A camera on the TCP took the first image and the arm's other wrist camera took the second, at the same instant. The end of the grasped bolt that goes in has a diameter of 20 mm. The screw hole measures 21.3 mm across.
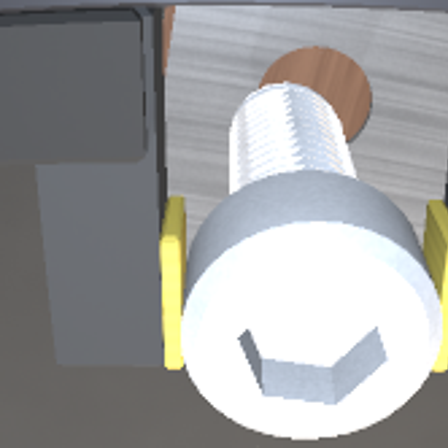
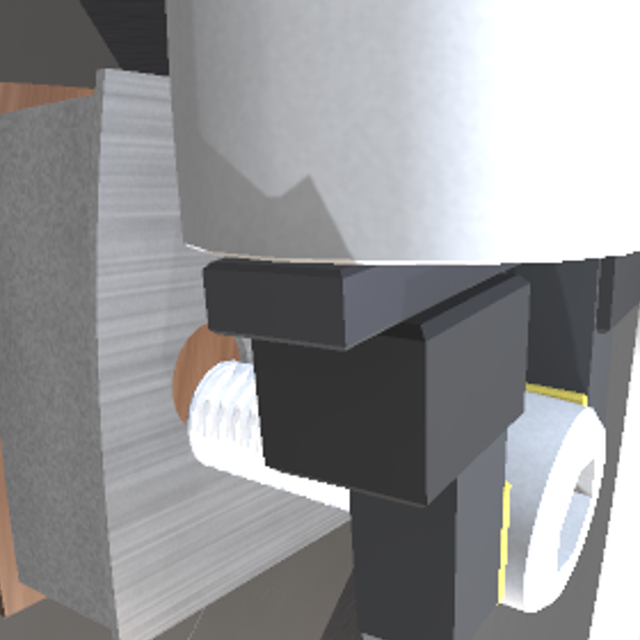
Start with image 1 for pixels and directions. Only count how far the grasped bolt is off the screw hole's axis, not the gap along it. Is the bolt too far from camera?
Yes

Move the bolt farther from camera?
No

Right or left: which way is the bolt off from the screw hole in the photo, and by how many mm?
Left, 6.4 mm

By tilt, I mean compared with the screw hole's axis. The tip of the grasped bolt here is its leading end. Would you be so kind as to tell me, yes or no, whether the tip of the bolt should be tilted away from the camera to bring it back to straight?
Yes
